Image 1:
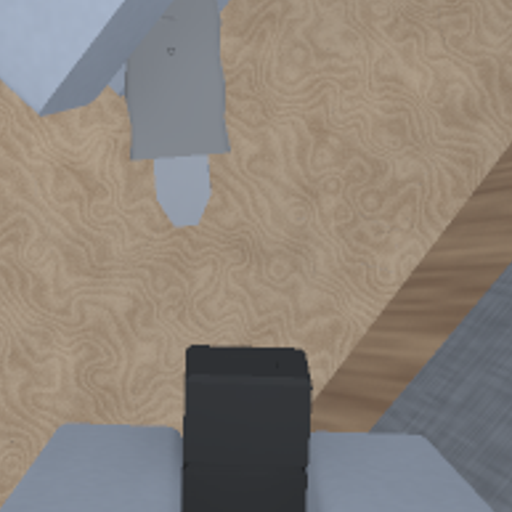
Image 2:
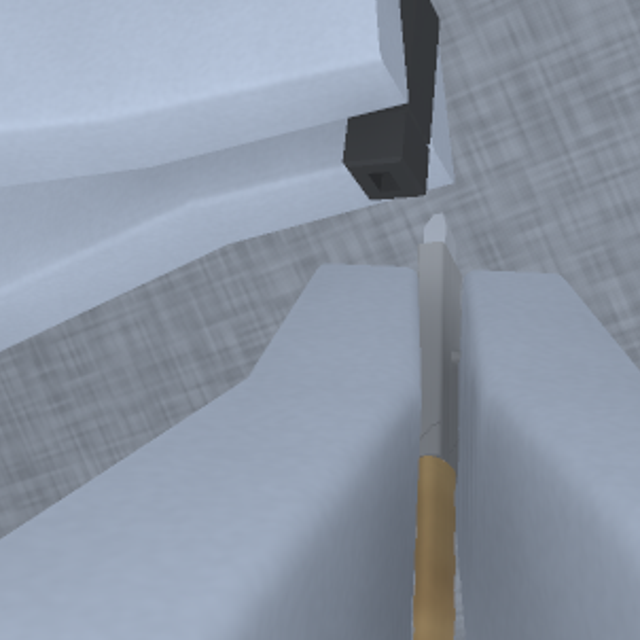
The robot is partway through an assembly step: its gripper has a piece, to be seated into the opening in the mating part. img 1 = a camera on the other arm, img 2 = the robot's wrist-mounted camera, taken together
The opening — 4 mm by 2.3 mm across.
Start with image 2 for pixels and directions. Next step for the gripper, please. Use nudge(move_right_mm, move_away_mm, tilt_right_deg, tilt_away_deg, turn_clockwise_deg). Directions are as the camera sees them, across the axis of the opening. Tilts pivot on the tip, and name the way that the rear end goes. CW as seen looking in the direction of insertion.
nudge(-5.8, 6.7, -2, 7, 0)
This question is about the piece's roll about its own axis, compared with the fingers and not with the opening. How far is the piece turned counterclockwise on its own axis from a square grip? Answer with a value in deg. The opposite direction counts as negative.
19
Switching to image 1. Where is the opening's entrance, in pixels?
(247, 360)
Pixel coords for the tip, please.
(186, 224)
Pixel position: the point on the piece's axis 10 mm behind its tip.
(174, 79)
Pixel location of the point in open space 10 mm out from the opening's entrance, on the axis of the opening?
(253, 211)
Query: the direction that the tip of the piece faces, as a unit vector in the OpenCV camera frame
[0.09, 0.98, 0.18]
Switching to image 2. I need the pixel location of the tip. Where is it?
(440, 218)
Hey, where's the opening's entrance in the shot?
(384, 182)
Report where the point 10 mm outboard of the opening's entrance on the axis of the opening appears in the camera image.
(375, 270)
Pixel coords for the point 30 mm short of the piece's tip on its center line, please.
(435, 537)
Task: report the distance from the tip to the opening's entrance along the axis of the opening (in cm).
0.7 cm
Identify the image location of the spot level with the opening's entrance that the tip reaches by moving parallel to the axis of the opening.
(445, 154)
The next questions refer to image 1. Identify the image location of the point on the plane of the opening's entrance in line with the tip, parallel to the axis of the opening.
(183, 321)
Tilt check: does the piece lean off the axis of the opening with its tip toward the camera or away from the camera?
Toward
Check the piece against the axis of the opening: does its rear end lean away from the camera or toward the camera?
Away
